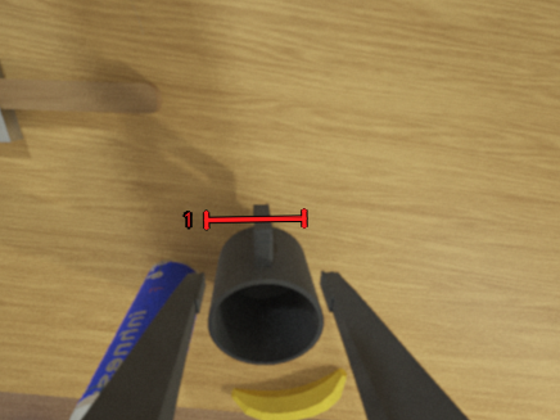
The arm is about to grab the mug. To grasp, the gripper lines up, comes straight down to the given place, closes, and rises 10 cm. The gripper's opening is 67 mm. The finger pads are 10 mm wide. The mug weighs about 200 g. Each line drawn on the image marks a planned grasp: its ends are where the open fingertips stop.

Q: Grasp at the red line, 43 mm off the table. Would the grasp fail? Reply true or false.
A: false
